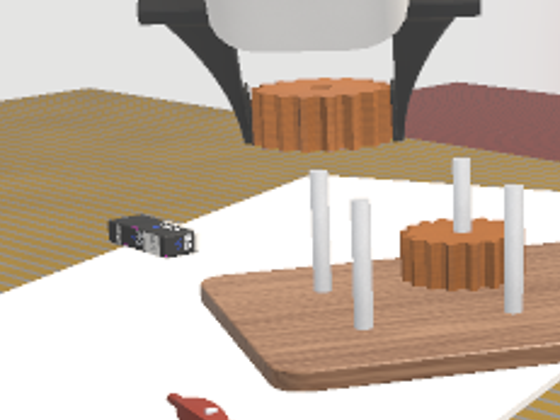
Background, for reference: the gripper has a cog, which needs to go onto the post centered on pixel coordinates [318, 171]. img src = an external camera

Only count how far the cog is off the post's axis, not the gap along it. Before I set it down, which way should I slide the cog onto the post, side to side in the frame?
Left
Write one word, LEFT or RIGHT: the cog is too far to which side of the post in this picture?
RIGHT
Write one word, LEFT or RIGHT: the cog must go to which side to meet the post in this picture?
LEFT
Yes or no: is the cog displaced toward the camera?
Yes
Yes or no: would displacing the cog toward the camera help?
No
